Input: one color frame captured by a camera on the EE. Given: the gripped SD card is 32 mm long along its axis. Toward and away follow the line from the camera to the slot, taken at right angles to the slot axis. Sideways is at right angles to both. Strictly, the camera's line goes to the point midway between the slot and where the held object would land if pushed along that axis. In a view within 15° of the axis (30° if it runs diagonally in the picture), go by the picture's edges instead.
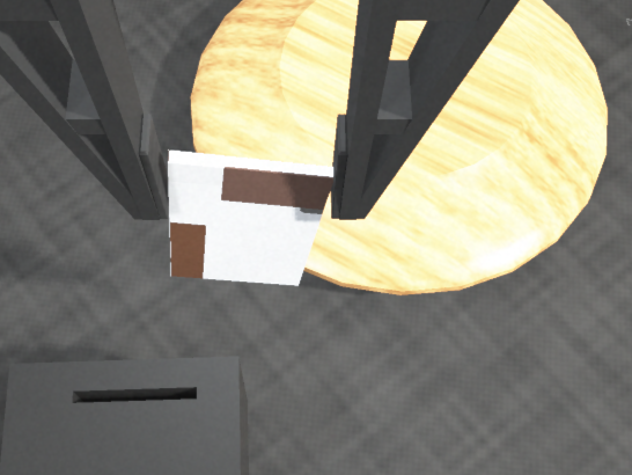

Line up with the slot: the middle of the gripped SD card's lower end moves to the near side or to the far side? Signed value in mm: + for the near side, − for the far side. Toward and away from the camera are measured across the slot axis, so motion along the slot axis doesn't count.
11

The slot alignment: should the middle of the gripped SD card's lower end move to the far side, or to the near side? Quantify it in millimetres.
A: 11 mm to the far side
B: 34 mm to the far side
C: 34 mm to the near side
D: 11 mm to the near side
D

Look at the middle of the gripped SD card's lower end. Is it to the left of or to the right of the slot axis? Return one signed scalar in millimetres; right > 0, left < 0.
26

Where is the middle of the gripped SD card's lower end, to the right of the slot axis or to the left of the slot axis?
right

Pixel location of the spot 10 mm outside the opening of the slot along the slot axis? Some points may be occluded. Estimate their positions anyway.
(122, 378)

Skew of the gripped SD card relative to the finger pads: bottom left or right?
left

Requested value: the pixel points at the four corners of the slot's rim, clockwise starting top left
(72, 391), (196, 387), (196, 398), (72, 403)

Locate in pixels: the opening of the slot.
(134, 395)

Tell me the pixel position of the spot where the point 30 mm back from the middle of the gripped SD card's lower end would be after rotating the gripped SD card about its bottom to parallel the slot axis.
(220, 177)

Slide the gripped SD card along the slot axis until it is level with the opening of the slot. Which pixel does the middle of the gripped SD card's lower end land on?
(239, 301)

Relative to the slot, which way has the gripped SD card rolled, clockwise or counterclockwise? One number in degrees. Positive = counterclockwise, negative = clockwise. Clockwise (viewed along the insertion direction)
-2

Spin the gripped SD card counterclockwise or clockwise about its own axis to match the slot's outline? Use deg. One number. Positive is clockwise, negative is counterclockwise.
-2

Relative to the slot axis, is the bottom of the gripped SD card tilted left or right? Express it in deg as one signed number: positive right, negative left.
-9

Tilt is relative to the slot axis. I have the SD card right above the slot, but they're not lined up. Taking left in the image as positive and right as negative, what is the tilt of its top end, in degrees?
-9°

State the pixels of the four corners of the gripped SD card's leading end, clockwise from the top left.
(171, 266), (298, 276), (298, 286), (170, 276)

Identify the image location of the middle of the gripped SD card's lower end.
(235, 276)

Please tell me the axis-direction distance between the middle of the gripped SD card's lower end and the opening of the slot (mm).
11 mm

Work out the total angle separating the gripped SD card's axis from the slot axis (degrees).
9 degrees
